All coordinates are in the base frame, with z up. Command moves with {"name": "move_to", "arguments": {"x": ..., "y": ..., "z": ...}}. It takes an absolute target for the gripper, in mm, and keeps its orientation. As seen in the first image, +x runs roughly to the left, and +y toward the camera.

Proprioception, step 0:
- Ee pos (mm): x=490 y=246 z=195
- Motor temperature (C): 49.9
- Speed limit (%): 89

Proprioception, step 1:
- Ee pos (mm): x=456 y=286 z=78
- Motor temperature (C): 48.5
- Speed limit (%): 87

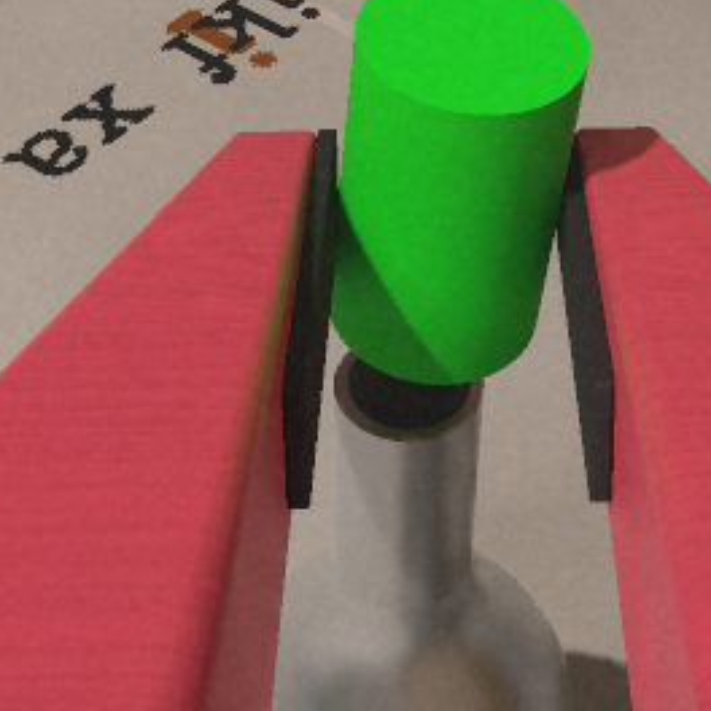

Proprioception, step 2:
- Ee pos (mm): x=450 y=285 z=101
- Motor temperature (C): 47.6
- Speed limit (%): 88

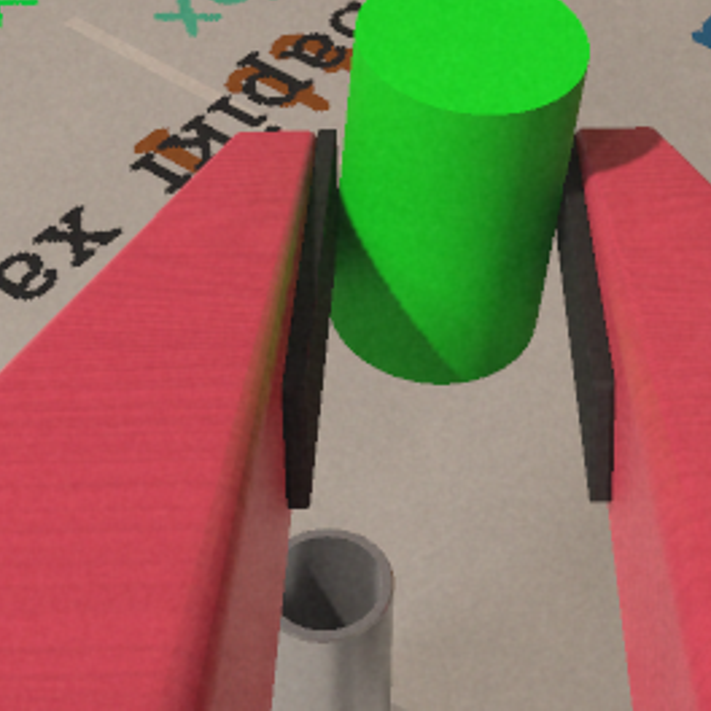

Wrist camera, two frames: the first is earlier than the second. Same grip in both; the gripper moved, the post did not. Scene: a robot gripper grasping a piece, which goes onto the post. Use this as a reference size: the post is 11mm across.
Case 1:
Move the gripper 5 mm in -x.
{"name": "move_to", "arguments": {"x": 445, "y": 285, "z": 101}}
